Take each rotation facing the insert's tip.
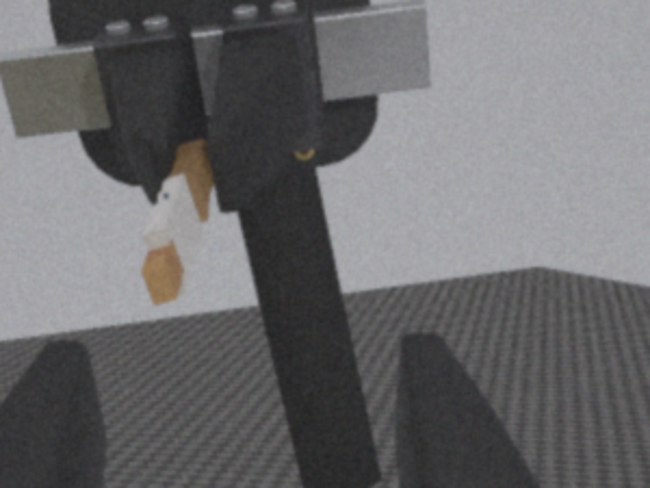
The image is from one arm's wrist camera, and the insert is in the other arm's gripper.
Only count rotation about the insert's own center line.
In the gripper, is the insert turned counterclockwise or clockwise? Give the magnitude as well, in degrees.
Counterclockwise, 10 degrees

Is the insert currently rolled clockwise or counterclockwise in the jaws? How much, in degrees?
Counterclockwise, 10 degrees
